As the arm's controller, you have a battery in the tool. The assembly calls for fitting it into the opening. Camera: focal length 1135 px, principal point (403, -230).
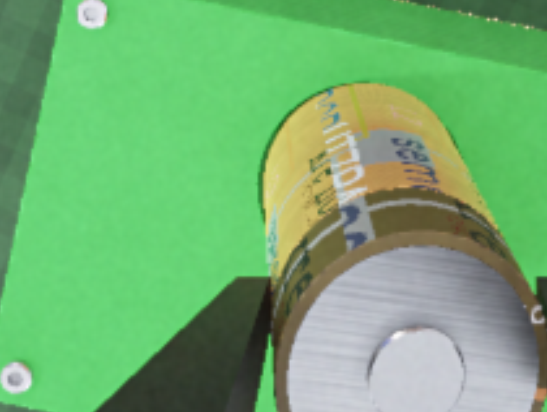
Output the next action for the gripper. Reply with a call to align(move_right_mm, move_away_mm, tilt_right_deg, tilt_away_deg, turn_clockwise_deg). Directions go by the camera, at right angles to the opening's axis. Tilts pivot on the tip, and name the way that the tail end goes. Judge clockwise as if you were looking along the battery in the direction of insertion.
align(0.2, 2.1, -8, 0, 0)
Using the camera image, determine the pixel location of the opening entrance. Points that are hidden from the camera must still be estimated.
(361, 186)
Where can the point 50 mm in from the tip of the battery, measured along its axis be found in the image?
(402, 325)
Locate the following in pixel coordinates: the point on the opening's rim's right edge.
(465, 197)
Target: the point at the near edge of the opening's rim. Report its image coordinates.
(372, 82)
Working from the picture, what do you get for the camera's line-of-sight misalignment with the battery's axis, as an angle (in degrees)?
21°
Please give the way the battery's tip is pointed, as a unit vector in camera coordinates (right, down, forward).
[-0.14, -0.01, 0.99]
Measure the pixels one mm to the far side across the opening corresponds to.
5.8
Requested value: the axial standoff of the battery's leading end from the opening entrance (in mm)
2.2 mm
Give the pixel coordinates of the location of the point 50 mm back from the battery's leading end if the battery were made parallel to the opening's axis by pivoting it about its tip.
(346, 322)
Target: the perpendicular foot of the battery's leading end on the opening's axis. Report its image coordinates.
(361, 191)
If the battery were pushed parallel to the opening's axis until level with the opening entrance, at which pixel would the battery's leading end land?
(362, 174)
